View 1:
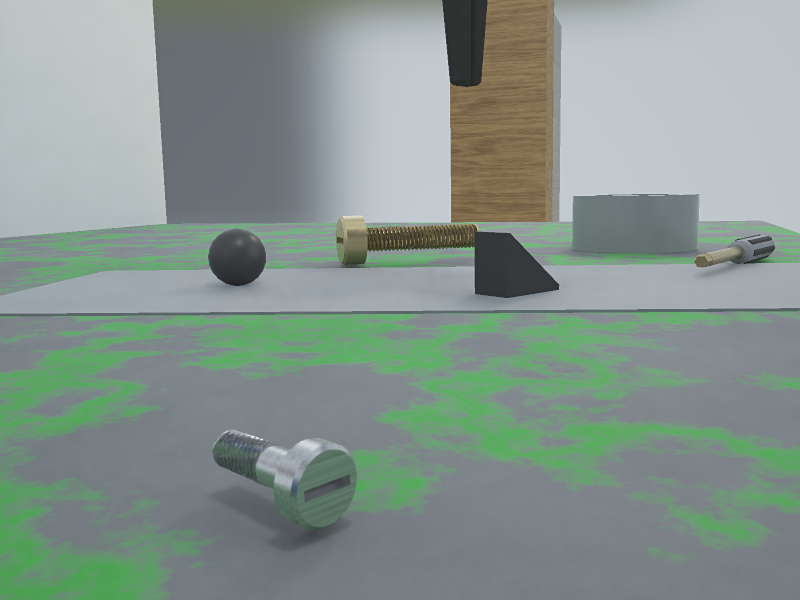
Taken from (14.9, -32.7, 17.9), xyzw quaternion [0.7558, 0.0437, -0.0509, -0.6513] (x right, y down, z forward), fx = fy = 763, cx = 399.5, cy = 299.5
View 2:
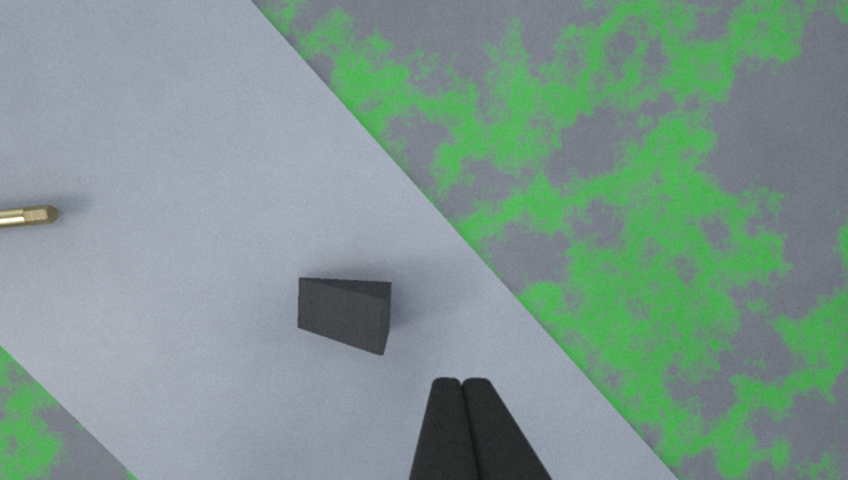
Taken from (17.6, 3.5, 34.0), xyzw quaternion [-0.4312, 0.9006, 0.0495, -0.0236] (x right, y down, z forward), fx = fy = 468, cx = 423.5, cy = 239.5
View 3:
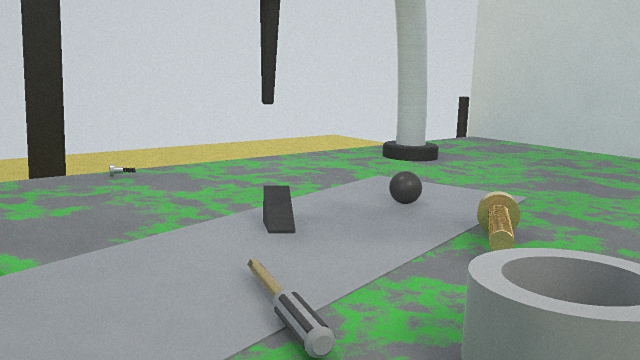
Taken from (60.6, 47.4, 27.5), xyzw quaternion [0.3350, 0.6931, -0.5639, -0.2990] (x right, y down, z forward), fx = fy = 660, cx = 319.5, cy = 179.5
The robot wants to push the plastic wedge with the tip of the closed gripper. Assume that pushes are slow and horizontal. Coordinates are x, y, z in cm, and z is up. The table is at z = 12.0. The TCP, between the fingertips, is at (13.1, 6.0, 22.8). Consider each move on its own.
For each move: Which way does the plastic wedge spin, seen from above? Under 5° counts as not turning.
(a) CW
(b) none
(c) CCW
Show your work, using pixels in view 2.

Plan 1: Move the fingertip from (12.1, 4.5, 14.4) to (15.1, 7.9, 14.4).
Center of mass: (354, 311)
Path: (486, 304) to (380, 298)
Looking along the push, its line passes 0.9 cm right of the center of mass.
Pushing on the right turns it counterclockwise.
Answer: c

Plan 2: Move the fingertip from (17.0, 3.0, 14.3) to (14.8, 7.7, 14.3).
Center of mass: (354, 311)
Path: (443, 191) to (388, 300)
Looking along the push, its line passes 1.1 cm left of the center of mass.
Pushing on the left turns it clockwise.
Answer: a

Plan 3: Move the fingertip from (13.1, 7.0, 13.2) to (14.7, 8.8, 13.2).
Center of mass: (354, 311)
Path: (426, 313) to (372, 311)
The line of the push goes through the center of mass.
That leaves almost no lever to turn it.
Answer: b

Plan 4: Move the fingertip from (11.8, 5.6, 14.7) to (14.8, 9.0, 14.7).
Center of mass: (354, 311)
Path: (472, 326) to (364, 321)
The line of the push goes through the center of mass.
That leaves almost no lever to turn it.
Answer: b

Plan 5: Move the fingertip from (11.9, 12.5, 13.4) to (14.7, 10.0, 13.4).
Center of mass: (354, 311)
Path: (349, 408) to (352, 330)
The line of the push goes through the center of mass.
That leaves almost no lever to turn it.
Answer: b

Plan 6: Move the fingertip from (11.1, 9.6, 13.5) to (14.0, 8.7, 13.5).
Center of mass: (354, 311)
Path: (410, 384) to (383, 324)
Looking along the push, its line passes 1.1 cm right of the center of mass.
Pushing on the right turns it counterclockwise.
Answer: c
